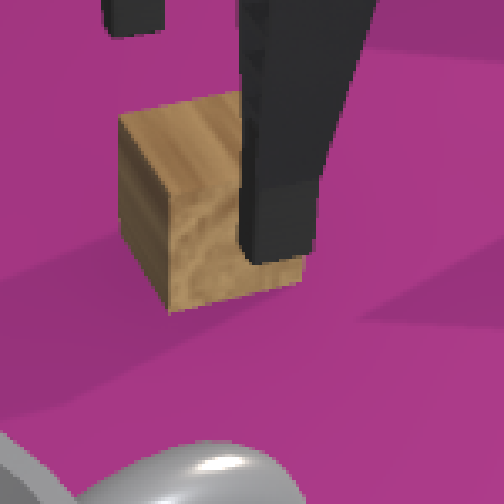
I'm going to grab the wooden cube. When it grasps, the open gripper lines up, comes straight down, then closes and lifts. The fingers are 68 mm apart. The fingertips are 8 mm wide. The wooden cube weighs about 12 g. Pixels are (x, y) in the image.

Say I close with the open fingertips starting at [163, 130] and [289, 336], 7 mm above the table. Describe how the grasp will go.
It's held firmly, and lifts cleanly.
